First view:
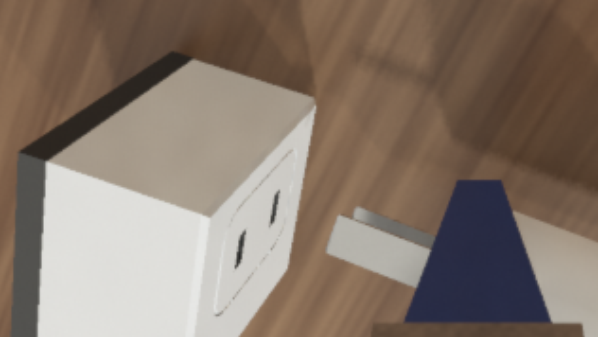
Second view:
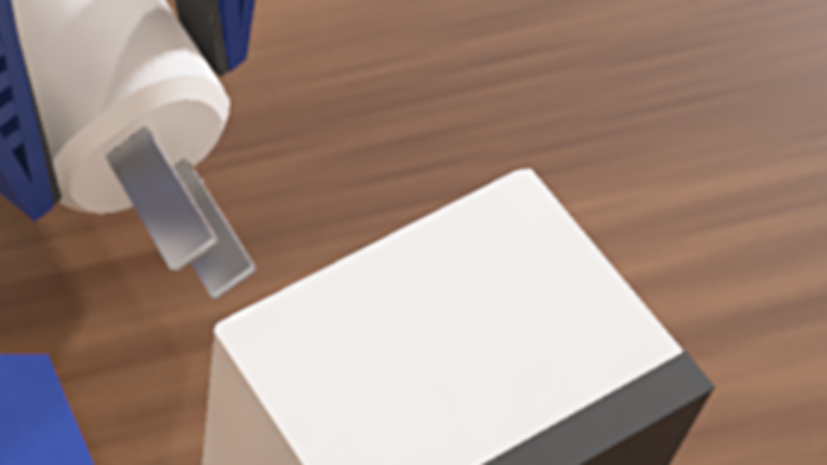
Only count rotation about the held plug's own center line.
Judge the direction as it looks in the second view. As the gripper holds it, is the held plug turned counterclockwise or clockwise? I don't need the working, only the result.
counterclockwise
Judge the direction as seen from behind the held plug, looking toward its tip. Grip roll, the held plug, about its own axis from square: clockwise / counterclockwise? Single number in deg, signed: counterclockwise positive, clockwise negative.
-26.7
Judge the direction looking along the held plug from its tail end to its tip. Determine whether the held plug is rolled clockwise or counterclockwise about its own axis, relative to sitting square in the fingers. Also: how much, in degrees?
clockwise, 26.7°
